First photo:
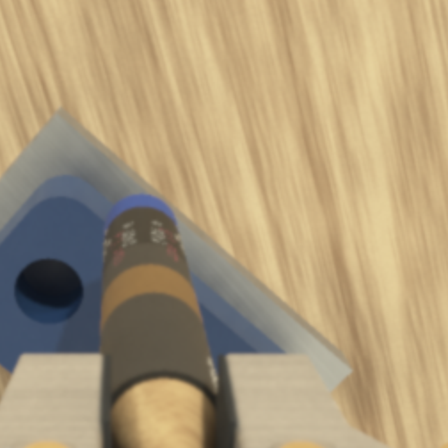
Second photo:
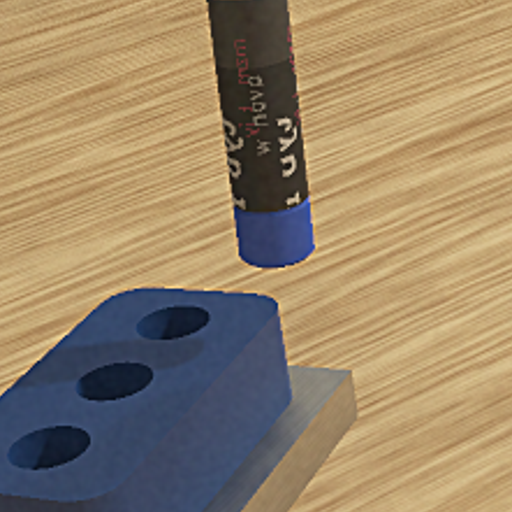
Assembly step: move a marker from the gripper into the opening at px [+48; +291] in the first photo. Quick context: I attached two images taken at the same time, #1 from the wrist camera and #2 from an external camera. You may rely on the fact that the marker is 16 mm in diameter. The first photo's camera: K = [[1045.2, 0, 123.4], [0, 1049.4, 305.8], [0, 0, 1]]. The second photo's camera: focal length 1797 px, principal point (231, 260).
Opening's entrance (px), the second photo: (172, 322)
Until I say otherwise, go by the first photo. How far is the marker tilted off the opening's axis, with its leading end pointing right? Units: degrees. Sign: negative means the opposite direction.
0
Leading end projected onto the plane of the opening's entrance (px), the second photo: (290, 336)
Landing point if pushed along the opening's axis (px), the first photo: (139, 207)
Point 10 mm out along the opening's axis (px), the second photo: (165, 282)
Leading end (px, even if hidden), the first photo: (140, 229)
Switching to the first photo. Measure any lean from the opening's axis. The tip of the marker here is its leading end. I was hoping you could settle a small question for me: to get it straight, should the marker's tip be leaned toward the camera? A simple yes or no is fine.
Yes
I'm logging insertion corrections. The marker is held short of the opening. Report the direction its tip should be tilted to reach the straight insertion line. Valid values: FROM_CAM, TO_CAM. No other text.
TO_CAM
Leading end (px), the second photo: (277, 254)
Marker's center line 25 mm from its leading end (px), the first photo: (144, 259)
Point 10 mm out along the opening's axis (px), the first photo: (45, 305)
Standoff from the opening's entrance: 19 mm
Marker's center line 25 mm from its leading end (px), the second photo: (264, 143)
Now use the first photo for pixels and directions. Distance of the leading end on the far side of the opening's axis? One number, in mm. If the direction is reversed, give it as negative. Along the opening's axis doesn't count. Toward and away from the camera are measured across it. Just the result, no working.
-23
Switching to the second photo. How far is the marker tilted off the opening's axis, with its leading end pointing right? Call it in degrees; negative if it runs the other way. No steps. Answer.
-2
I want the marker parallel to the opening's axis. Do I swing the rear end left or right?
Left
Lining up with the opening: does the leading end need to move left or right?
Left
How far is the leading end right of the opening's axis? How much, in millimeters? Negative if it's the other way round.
25
